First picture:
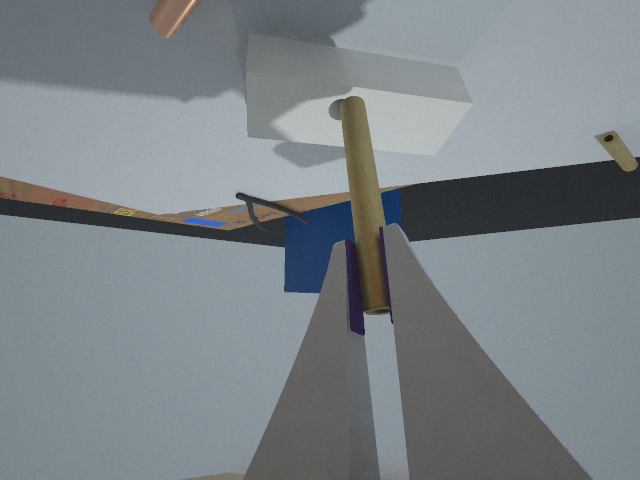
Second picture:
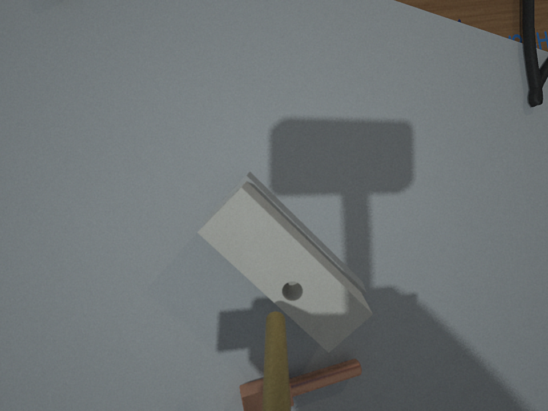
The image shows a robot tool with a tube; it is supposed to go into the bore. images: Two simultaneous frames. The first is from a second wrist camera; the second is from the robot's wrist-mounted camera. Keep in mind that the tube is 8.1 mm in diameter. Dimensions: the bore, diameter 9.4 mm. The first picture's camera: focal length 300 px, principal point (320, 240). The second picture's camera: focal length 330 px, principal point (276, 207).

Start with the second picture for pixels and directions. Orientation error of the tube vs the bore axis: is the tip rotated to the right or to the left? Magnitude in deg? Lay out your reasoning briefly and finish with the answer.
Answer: Tip at (275, 320)
30 mm back along its center line: (276, 369)
If it were straight, that would be at (274, 369)
The difference has a component of 1.3 px to the right
At about 3.03 px/mm, that's 1.3 / 3.03 = 0.4 mm
Its tail end leans asin(0.4 / 30) = 1° that way, so its tip points to the left
So: 1° left

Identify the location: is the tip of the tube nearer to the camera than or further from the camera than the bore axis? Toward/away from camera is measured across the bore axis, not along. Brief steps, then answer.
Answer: The second picture: tip at (275, 320), bore at (292, 291)
The first picture: tip at (352, 106), bore at (341, 109)
Let g be the gap along the axis, d the offset away from the second picture's camera, and s the offset to the right in the second picture
s ≈ -7.7 mm
In the second picture it looks 11.2 mm out along the axis: 0.44 g + 0.9 d + 0.05 s = 11.2
In the first picture it looks -0.3 mm out along the axis: 0.64 g - 0.69 d + 0.33 s = -0.3
Solving: g = 11.4 mm, d = 7.3 mm
So: Further

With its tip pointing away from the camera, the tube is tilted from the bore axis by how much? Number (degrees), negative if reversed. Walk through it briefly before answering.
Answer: If it were straight, the tube would be seen about 31° from end-on
It's seen about 30° from end-on
Its tail end leans 31 - 30 = 1° nearer to the camera, so its tip points further from the camera
So: 1
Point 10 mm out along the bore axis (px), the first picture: (343, 129)
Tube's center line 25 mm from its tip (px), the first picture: (361, 167)
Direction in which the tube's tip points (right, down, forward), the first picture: [-0.05, -0.89, 0.45]
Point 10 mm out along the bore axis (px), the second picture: (293, 302)
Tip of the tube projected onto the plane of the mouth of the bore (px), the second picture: (275, 306)
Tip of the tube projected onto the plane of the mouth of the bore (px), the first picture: (348, 83)

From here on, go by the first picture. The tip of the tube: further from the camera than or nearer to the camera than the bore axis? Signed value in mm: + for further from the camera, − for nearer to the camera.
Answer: -9.9
